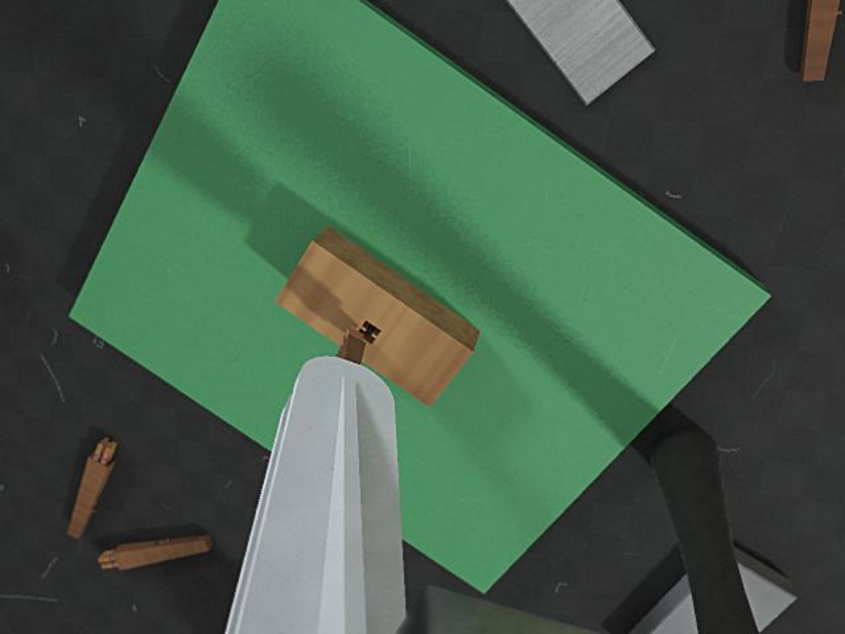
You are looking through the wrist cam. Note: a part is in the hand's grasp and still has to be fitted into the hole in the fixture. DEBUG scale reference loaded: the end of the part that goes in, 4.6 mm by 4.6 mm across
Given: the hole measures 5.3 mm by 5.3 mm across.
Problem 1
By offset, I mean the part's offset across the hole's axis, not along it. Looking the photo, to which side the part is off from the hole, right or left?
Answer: Left
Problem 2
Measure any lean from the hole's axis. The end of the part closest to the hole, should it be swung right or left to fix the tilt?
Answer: It should be swung right.
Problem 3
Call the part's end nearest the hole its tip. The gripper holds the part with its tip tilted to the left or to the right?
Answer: The tip is tilted to the left.
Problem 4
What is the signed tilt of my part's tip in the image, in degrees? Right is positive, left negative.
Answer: -11°
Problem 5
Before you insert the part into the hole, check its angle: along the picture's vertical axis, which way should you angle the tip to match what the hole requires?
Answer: Down
